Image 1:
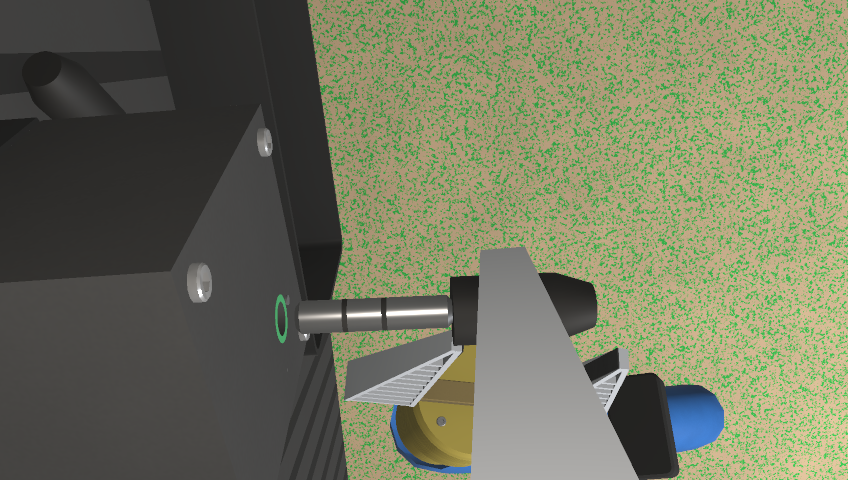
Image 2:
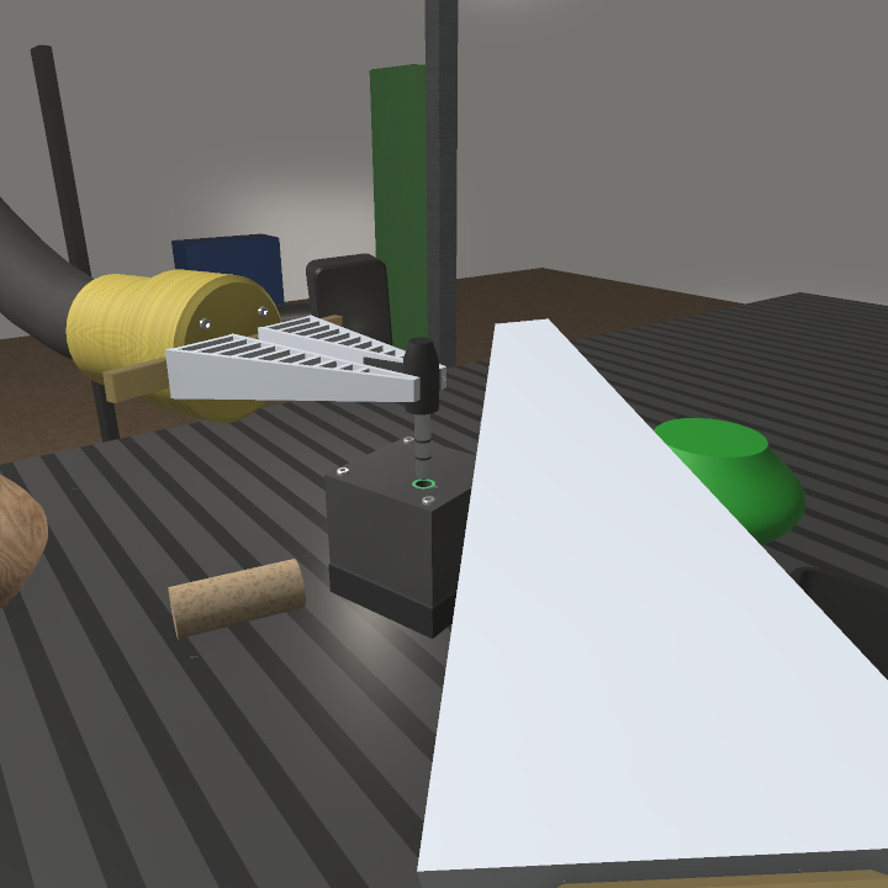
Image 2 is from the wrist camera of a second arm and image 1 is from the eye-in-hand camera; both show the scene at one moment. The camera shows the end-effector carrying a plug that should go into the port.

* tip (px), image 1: (296, 317)
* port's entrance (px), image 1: (281, 318)
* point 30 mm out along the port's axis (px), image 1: (436, 308)
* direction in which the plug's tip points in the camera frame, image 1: [-1.00, 0.04, -0.01]
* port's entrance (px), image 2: (423, 483)
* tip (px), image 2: (423, 477)
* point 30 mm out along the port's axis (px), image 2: (422, 413)
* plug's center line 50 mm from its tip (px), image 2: (421, 358)
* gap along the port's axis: 0.30 cm
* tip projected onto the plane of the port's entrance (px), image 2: (423, 483)
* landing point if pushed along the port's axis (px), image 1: (281, 318)

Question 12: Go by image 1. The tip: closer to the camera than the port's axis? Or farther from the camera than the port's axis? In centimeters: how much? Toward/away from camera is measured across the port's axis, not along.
0.00 cm

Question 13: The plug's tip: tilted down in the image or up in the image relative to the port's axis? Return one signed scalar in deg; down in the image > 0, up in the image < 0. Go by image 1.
-1

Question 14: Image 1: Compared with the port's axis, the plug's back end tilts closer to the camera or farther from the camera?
farther

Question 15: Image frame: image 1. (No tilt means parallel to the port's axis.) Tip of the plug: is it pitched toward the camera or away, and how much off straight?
Toward, 3°

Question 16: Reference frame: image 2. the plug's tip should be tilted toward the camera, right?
yes

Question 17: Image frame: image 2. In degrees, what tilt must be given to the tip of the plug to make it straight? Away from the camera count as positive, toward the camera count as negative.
-3°
